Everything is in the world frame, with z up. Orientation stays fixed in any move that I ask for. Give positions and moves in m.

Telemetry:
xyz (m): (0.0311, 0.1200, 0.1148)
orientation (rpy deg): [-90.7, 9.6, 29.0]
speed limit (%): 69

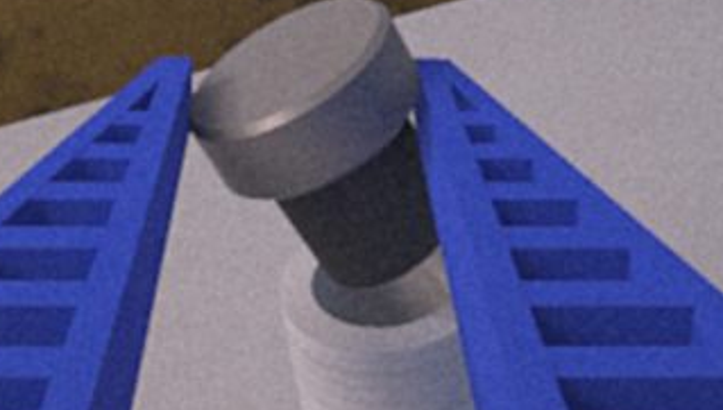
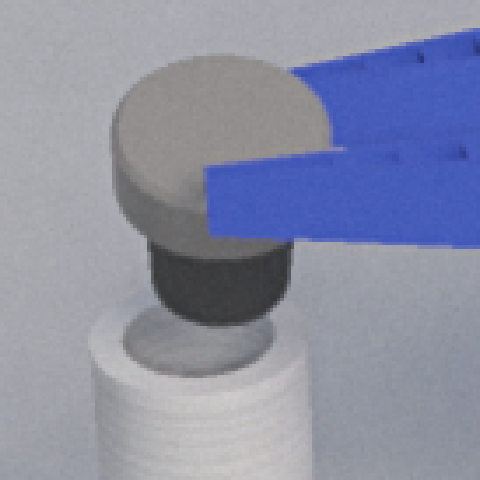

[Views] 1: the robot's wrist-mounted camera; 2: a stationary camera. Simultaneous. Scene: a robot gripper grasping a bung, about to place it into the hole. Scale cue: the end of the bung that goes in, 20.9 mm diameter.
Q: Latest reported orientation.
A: [-90.7, 9.6, 29.0]
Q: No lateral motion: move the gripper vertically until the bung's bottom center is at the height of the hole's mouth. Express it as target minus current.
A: (0.0000, 0.0000, -0.0092)
